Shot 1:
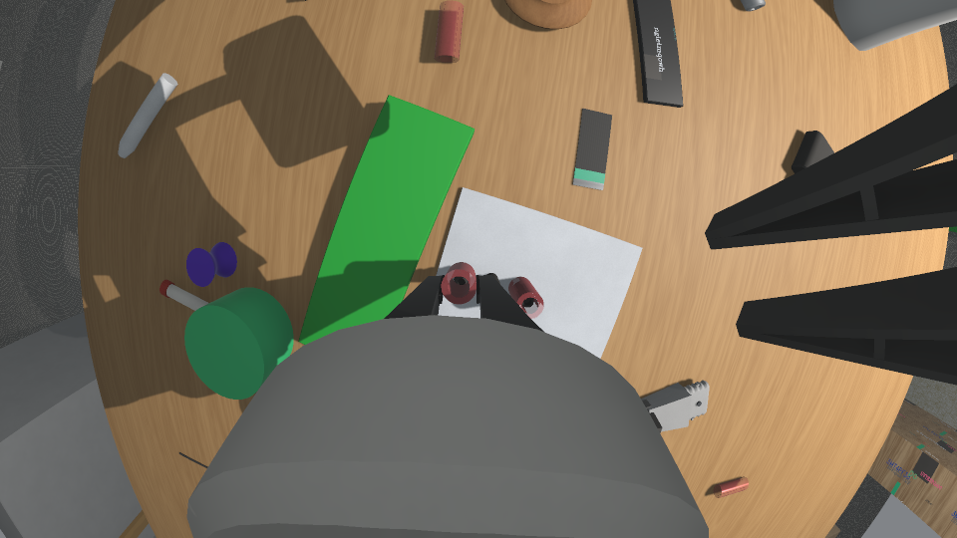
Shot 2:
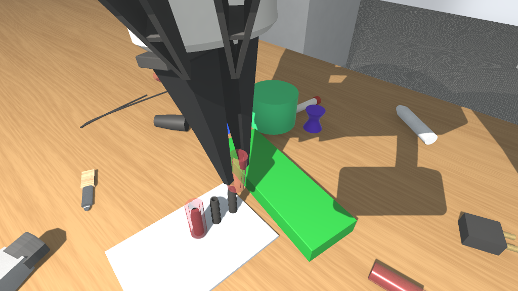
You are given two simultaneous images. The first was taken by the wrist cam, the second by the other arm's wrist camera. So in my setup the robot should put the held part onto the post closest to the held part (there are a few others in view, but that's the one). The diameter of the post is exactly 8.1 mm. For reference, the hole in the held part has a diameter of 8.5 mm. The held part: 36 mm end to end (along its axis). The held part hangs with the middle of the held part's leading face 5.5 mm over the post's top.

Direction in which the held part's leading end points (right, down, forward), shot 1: [-0.02, -0.10, 1.00]
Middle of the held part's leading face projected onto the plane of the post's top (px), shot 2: x=235, y=190
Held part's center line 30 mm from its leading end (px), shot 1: x=459, y=284
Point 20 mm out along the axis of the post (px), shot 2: x=230, y=171
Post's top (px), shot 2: x=231, y=188
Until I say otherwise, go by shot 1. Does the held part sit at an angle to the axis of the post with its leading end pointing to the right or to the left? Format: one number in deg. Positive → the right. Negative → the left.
1
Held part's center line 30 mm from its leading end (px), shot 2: x=238, y=160
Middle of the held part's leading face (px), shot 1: x=461, y=276
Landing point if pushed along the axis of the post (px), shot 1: x=461, y=273
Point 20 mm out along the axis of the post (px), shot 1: x=461, y=292
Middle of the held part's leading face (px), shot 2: x=235, y=186
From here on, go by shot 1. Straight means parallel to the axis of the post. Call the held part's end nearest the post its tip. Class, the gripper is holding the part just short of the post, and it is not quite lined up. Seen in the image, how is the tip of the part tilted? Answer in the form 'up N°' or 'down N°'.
down 6°
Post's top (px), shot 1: x=461, y=282
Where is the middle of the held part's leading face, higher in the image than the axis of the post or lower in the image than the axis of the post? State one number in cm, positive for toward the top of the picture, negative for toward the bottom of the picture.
0.44
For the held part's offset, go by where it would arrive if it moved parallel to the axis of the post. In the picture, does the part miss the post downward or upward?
It misses upward in the picture.
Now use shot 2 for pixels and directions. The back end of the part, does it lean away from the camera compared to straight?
No
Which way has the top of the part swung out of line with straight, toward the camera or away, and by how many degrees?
Toward the camera, 3°
